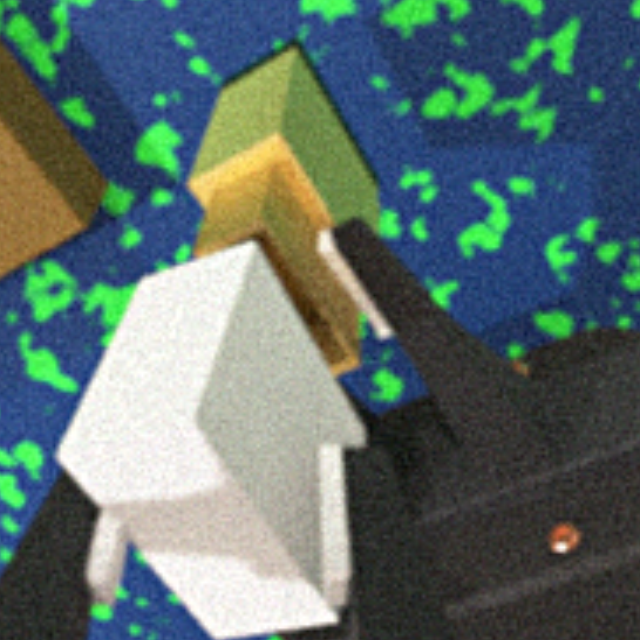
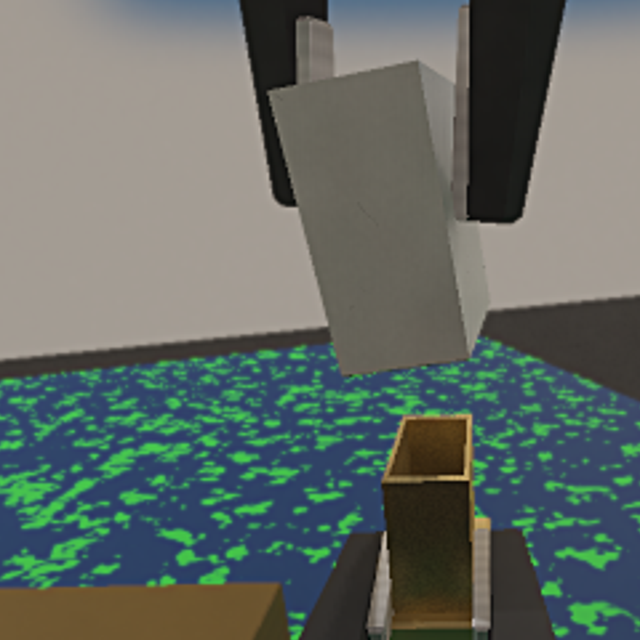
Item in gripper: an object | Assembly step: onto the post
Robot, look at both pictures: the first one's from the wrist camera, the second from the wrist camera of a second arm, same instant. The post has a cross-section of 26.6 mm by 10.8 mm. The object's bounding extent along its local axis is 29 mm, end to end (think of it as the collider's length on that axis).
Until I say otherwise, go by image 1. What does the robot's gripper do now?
Tilt the object's rear end 5.0 degrees right and 6.5 degrees toward the camera, pivoting on its leading end. Twist it 5.3 degrees counterclockwise, as seen from its rear end. Shift the object 2 mm right and 2 mm away from the camera. Then slide it straight on.
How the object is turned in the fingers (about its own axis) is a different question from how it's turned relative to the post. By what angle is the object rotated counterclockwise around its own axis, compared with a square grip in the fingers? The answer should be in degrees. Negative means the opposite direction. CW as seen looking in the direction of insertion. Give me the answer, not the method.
25.8
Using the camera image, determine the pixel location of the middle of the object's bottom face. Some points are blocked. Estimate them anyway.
(259, 357)
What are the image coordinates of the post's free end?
(279, 310)
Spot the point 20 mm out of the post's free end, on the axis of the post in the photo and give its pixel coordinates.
(268, 397)
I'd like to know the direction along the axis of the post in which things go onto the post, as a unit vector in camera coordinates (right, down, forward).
[0.06, -0.60, 0.80]
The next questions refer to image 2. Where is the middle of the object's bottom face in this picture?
(426, 336)
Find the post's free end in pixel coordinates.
(432, 444)
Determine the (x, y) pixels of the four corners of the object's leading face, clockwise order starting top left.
(394, 318), (490, 304), (470, 361), (342, 378)
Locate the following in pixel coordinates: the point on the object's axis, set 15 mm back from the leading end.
(403, 218)
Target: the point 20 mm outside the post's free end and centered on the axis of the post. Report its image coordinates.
(424, 297)
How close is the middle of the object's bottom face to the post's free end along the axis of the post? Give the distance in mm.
15 mm
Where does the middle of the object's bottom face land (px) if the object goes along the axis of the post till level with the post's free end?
(432, 438)
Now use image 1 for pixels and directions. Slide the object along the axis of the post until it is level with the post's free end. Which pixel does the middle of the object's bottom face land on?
(269, 297)
